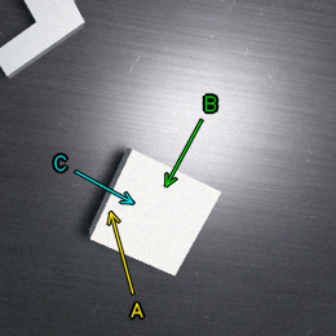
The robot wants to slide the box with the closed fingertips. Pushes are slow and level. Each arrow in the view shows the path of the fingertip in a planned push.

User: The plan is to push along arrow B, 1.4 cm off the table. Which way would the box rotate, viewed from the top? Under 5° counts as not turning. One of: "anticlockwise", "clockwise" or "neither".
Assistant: neither
